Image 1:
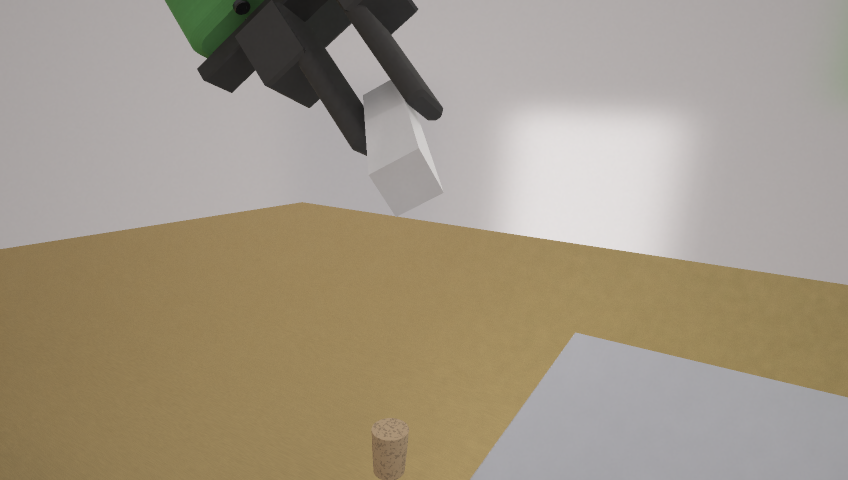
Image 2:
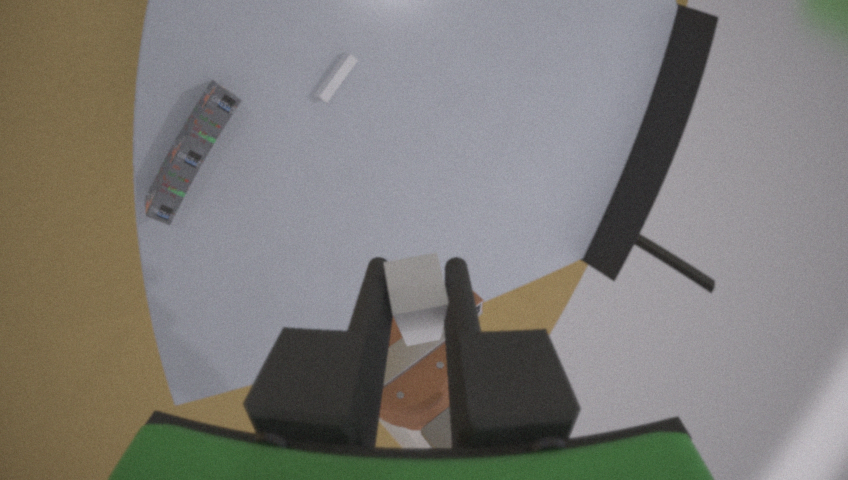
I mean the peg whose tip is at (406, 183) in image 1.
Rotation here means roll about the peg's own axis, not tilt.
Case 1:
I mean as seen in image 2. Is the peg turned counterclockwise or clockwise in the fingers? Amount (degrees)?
counterclockwise, 12°
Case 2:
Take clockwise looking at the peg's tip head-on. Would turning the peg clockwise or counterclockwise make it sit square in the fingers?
counterclockwise
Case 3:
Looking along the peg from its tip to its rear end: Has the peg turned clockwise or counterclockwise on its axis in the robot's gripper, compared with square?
clockwise
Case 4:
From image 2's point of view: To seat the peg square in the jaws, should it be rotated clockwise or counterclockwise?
clockwise
